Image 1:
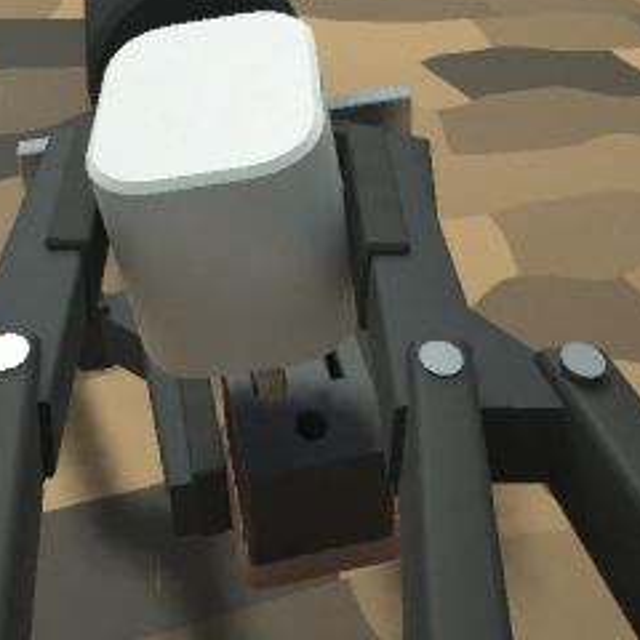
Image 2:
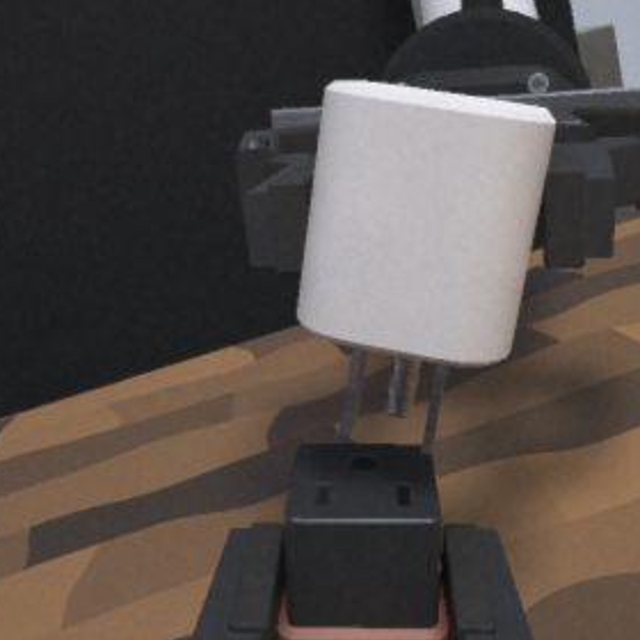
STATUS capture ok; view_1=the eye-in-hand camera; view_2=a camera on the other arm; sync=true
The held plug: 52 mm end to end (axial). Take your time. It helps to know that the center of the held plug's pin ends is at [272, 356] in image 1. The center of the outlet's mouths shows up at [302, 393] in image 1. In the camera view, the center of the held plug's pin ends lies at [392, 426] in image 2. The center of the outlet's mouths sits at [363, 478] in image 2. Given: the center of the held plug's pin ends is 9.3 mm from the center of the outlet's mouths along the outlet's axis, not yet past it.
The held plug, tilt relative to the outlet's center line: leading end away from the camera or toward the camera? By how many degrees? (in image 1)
Away, 2°

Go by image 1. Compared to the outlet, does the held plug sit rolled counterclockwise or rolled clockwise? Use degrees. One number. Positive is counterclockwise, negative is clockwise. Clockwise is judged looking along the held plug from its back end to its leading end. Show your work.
Across its leading end, its midline runs from [228, 362] to [316, 350]
Matched to the outlet, that would run from [228, 369] to [315, 343]
So it's rolled about 10° clockwise
Answer: -10

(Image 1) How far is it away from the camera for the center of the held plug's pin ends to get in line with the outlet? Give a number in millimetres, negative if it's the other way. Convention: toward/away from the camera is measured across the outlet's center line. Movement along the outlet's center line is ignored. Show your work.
Image 1: leading end at [272, 356], outlet at [302, 393]
Image 2: leading end at [392, 426], outlet at [363, 478]
Let g be the gap along the axis, d the offset away from image 1's camera, and s the offset to the right in image 1
s ≈ -4.6 mm
In image 1 it looks 5.4 mm out along the axis: 0.65 g + 0.76 d + 0.01 s = 5.4
In image 2 it looks 8.2 mm out along the axis: 0.88 g - 0.46 d + 0.09 s = 8.2
Solving: g = 9.4 mm, d = -0.8 mm
Answer: 0.8

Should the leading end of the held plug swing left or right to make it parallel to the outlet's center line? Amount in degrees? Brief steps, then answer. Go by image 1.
Leading end at [272, 356]
50 mm back along its center line: [208, 100]
If it were straight, that would be at [257, 89]
The difference has a component of 49.3 px left
At about 7.21 px/mm, that's 49.3 / 7.21 = 6.8 mm
Its back end leans asin(6.8 / 50) = 8° that way, so its leading end points right
Answer: Left, 8°
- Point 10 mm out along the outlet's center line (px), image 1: [300, 347]
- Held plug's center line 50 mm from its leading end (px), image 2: [444, 111]
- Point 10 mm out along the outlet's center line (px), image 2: [363, 422]
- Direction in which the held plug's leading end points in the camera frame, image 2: [-0.14, 0.95, 0.28]
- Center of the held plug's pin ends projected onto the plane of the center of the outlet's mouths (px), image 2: [391, 478]
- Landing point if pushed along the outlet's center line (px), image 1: [274, 399]

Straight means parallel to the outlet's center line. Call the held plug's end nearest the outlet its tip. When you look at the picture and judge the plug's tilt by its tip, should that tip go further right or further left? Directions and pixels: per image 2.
The tip should go further right.

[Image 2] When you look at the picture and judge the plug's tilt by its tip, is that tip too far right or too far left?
The tip is too far left.
